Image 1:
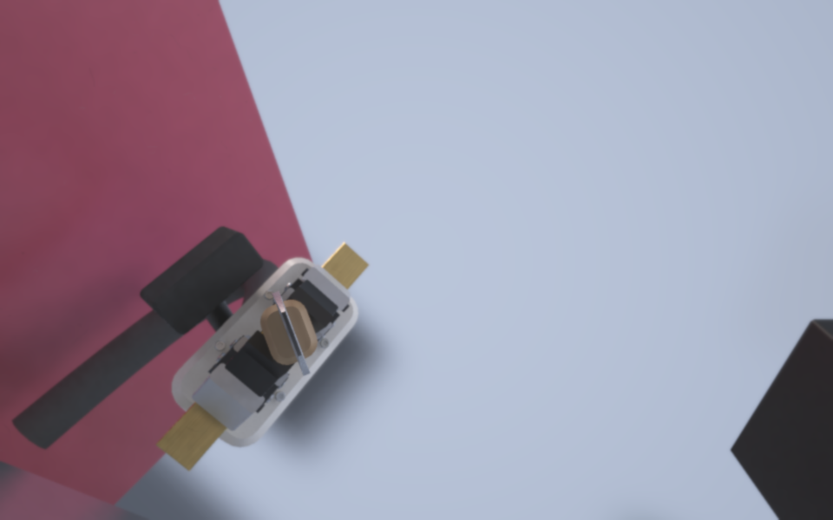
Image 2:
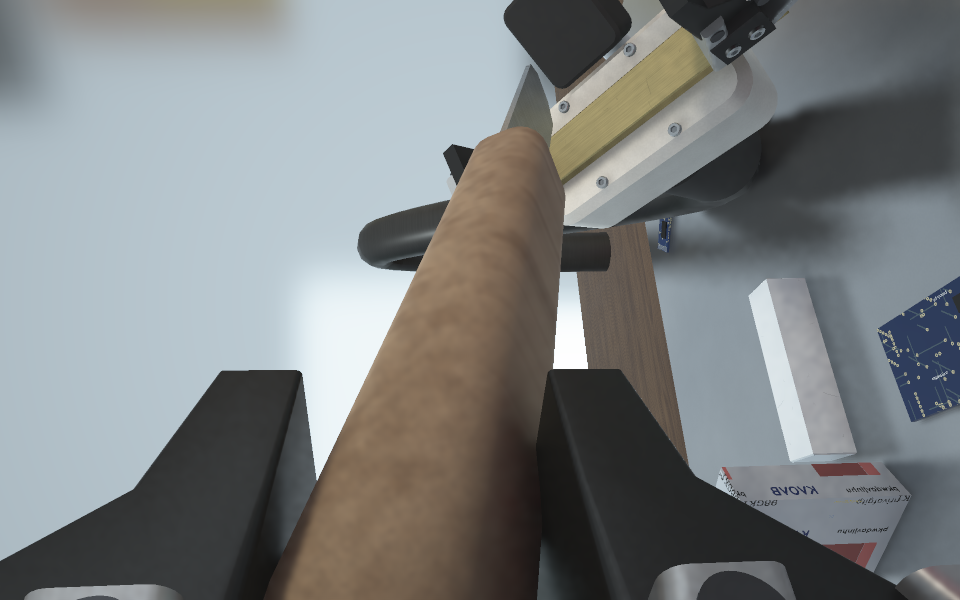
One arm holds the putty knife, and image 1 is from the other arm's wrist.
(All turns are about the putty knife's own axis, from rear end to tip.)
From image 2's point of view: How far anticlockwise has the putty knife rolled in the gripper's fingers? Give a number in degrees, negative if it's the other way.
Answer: 28
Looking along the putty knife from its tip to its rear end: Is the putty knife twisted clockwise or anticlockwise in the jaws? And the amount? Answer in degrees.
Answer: Clockwise, 28°
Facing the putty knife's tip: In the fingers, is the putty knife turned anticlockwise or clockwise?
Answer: Clockwise
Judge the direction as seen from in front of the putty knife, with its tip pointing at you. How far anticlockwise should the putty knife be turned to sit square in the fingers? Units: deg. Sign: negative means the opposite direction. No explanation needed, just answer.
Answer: 28
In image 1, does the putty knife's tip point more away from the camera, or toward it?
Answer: Toward
